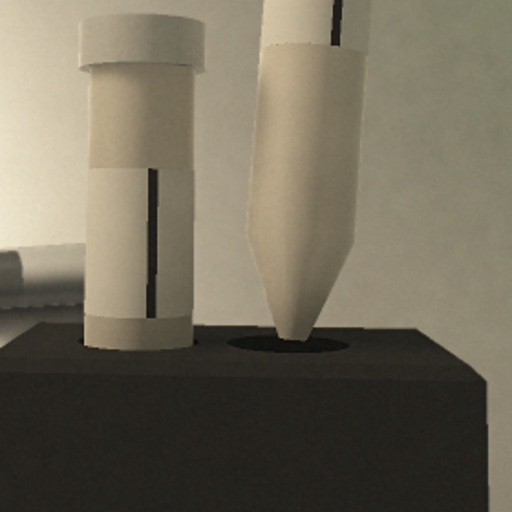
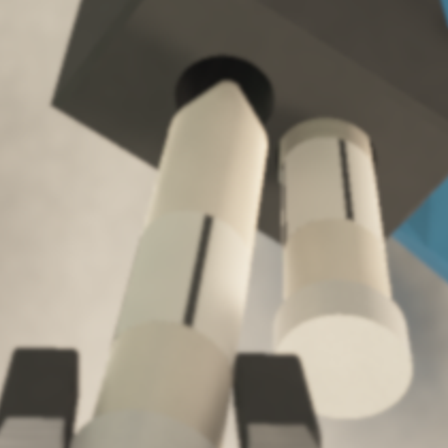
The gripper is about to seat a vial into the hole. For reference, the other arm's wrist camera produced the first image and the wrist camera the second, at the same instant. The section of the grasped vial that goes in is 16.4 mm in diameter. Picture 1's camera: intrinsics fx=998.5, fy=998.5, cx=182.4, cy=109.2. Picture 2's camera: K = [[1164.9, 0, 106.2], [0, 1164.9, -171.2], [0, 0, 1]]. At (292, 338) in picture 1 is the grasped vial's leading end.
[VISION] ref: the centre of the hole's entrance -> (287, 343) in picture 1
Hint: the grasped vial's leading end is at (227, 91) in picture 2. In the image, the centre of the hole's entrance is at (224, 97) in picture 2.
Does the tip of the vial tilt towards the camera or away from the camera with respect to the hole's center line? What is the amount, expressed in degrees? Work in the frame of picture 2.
Towards, 0.2 degrees

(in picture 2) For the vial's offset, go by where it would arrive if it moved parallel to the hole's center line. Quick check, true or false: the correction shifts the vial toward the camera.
False

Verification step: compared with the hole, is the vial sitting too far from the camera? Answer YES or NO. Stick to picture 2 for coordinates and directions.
NO

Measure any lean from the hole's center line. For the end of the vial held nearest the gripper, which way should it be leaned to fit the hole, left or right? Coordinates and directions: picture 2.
right
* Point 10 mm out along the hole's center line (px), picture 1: (287, 276)
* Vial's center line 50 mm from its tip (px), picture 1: (316, 10)
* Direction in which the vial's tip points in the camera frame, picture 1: [-0.09, 0.99, -0.13]
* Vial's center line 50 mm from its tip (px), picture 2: (186, 291)
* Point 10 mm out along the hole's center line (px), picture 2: (222, 131)
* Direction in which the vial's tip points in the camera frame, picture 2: [0.21, -0.36, 0.91]
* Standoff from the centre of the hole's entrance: 1.0 mm
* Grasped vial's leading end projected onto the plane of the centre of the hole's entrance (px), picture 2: (228, 88)
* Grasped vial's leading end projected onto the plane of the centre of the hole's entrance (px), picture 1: (292, 345)

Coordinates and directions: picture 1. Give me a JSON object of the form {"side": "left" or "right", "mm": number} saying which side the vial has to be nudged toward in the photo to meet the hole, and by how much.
{"side": "left", "mm": 0.8}

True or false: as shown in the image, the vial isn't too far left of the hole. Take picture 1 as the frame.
True

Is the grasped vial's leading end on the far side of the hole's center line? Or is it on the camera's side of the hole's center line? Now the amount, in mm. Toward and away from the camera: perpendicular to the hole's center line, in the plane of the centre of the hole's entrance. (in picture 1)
Camera's side, 2.1 mm

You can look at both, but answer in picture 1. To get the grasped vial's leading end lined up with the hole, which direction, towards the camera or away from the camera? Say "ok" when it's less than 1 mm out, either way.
Away
